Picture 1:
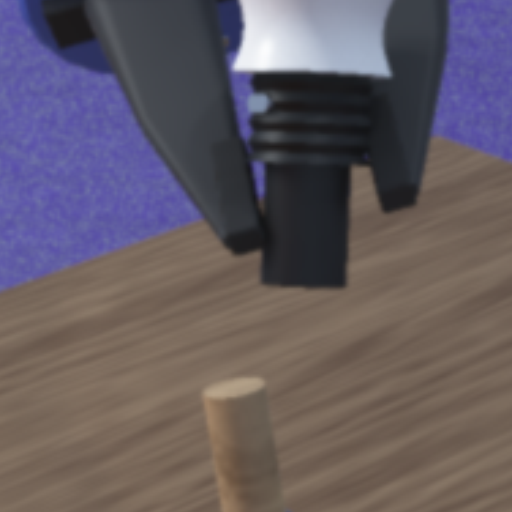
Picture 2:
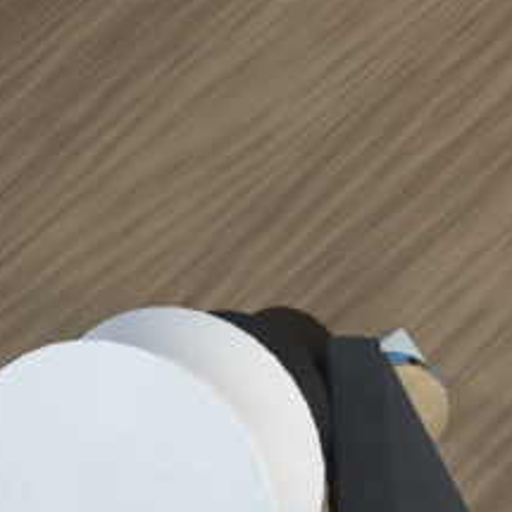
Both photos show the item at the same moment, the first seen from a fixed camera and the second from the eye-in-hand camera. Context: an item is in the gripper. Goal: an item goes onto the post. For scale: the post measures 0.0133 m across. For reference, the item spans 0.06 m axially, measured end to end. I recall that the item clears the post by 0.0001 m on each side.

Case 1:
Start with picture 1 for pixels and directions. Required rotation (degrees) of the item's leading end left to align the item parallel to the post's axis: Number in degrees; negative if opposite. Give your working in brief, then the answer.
Leading end at (303, 286)
50 mm back along its center line: (313, 38)
If it were straight, that would be at (266, 43)
The difference has a component of 49.1 px right
At about 4.98 px/mm, that's 49.1 / 4.98 = 9.9 mm
Its rear end leans asin(9.9 / 50) = 11° that way, so its leading end points left
Answer: -11
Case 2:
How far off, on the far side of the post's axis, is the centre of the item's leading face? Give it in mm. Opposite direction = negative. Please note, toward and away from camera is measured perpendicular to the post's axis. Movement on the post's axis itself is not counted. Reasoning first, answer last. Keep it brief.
Leading end at (303, 286), post at (233, 387)
Gap along the axis ≈ 21.1 mm
Pushed straight on, it lands at (318, 384)
Its miss has a component of 10.4 px closer to the camera
Scale that way ≈ 1.38 px/mm
Offset = 10.4 / 1.38 = 7.5 mm
Answer: -7.5
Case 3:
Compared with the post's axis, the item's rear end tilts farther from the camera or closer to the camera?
farther
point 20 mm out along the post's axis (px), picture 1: (218, 295)
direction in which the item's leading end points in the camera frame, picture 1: [-0.04, 1.00, 0.08]
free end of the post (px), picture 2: (406, 407)
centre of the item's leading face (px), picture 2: (283, 368)
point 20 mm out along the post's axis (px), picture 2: (410, 415)
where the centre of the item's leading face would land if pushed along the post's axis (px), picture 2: (295, 365)
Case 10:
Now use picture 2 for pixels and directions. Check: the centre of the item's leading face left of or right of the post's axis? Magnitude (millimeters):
left, 17.9 mm
